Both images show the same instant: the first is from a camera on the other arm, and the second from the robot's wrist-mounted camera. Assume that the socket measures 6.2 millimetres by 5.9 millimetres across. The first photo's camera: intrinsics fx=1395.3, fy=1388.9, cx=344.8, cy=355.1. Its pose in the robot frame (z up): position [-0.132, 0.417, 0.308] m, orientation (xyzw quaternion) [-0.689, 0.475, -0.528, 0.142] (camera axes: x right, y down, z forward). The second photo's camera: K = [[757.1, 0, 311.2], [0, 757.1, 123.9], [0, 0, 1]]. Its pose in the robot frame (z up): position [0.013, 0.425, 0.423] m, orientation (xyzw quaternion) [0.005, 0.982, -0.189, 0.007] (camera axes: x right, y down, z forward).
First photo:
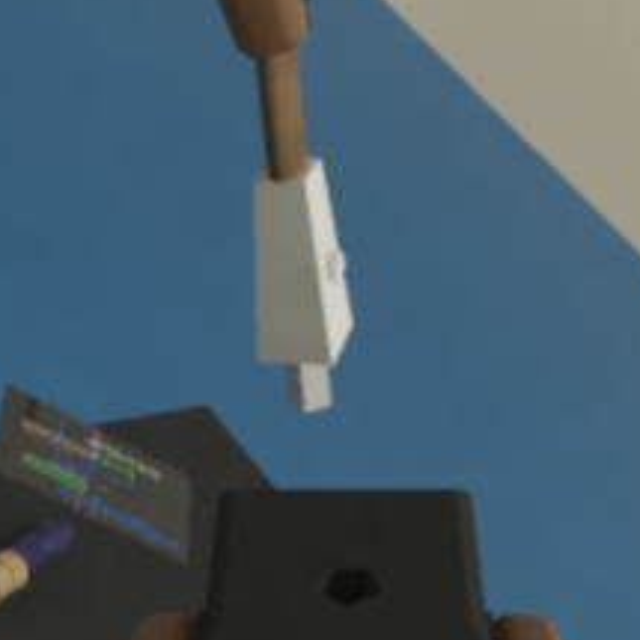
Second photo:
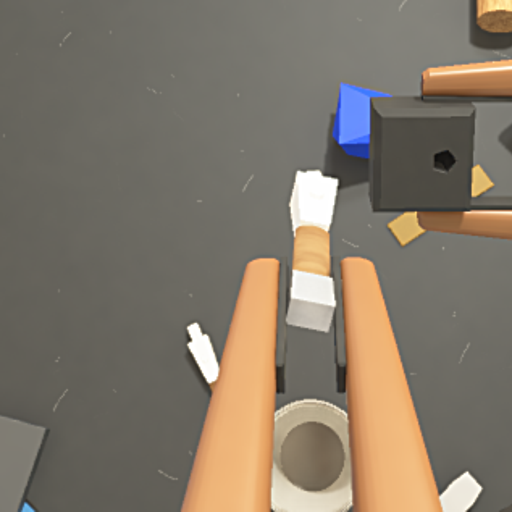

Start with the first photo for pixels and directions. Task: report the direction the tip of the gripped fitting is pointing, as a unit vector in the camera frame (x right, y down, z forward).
[0.08, 0.86, 0.50]

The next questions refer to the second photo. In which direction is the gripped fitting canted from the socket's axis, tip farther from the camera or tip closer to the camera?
Closer

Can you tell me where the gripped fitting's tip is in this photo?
[313, 179]

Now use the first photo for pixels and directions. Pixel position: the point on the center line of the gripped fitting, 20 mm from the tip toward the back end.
[296, 256]

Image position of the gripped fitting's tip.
[311, 400]

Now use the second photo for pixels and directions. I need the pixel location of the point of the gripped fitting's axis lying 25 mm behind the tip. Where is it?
[312, 221]

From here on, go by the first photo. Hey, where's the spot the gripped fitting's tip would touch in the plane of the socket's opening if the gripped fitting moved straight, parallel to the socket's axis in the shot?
[311, 403]

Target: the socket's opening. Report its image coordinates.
[348, 583]

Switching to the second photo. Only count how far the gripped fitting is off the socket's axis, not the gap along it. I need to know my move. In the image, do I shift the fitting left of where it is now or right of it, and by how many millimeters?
Right of it, 34.1 mm

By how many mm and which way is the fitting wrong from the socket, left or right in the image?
34.1 mm left

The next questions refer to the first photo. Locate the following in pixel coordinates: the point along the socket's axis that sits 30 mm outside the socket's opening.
[348, 333]

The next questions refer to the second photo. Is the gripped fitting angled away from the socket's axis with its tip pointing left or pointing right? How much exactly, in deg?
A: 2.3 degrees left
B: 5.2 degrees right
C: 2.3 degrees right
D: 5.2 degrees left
C

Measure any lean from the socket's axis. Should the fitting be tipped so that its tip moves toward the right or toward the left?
Its tip should move toward the left.

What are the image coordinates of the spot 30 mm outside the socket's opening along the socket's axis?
[467, 201]

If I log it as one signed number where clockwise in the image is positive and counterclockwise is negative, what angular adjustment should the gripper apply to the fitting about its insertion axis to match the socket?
-12.9°

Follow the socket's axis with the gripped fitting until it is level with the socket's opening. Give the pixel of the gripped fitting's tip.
[313, 178]

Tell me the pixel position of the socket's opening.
[444, 161]
